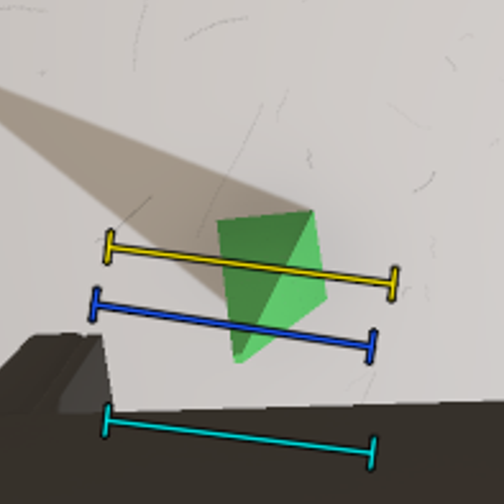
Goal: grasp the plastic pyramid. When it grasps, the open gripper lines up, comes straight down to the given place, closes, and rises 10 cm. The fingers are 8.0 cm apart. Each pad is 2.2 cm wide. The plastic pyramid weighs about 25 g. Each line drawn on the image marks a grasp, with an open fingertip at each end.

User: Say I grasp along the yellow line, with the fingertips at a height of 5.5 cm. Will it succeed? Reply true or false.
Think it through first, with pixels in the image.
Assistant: Open fingertips: (108, 247) and (393, 284)
Way in: clear.
Between the pads: nothing. They close 0.4 cm to the side of it.
Answer: false
